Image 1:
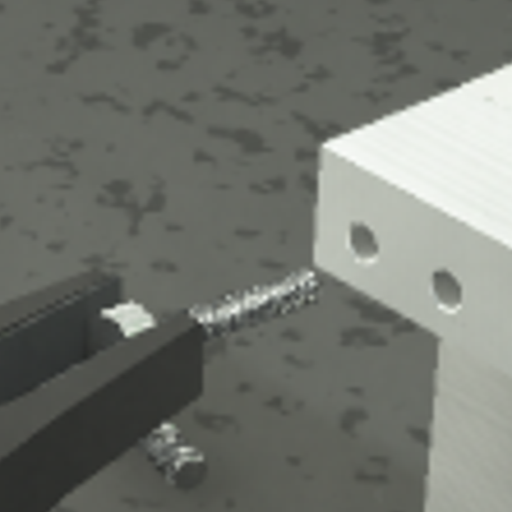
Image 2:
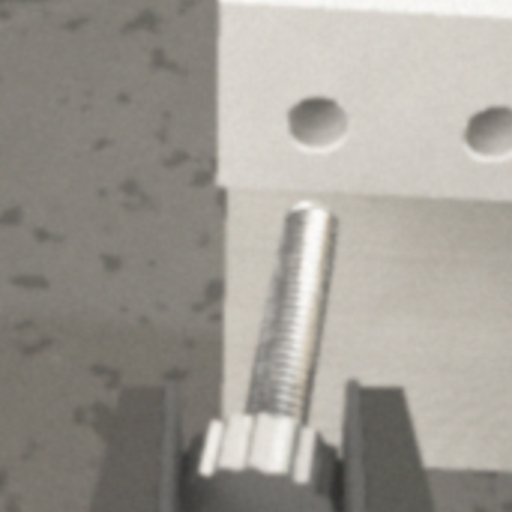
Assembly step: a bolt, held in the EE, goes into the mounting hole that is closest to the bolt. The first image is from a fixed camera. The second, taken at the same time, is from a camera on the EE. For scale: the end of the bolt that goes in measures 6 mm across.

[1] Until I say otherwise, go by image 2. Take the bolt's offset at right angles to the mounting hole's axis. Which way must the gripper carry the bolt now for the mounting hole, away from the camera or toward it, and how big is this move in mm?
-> Toward the camera, 4.1 mm.

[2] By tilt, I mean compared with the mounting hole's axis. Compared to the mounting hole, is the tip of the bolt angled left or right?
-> Right.

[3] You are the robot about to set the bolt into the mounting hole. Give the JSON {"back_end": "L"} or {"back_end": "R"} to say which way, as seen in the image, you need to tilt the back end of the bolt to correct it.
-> {"back_end": "R"}

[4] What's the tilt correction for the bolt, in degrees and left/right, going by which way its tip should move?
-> 7° left
